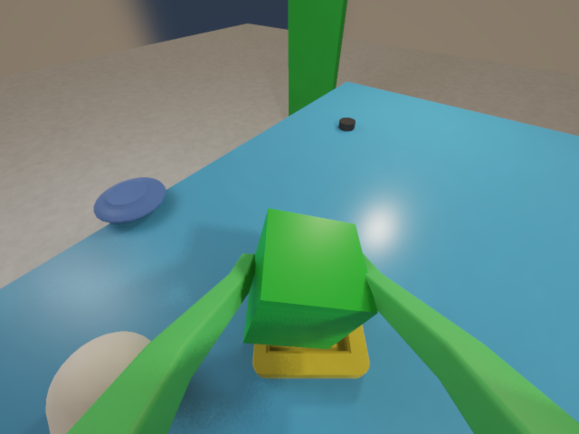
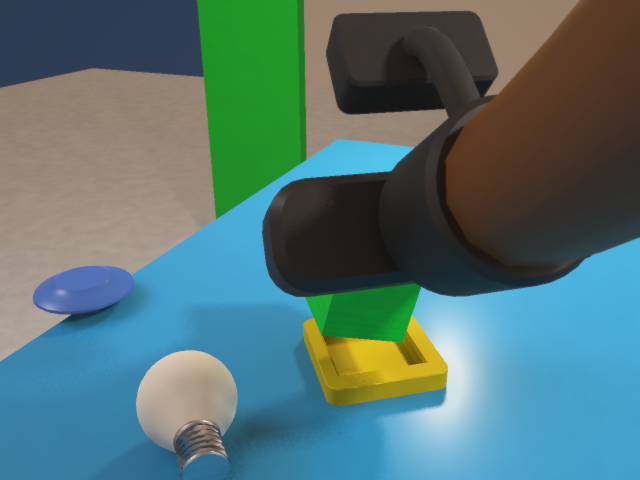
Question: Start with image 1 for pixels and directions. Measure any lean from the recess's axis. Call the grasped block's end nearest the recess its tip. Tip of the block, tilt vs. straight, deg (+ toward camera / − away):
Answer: 2°

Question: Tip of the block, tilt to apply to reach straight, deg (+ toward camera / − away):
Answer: -2°

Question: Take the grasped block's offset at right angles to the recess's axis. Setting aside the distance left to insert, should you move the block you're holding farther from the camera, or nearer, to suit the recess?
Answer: Farther

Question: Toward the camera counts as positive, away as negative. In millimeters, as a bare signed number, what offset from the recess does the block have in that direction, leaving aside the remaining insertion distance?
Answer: 7.2

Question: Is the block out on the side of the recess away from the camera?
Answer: No

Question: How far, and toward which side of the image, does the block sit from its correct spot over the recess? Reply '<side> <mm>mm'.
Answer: left 15.5mm

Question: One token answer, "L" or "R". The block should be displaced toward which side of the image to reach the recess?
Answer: R

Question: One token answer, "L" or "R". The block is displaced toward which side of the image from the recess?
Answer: L

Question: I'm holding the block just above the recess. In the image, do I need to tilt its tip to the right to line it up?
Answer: Yes

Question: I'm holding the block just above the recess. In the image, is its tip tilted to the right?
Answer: No

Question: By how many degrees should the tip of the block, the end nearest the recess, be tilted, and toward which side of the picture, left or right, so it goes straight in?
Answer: 15° to the right
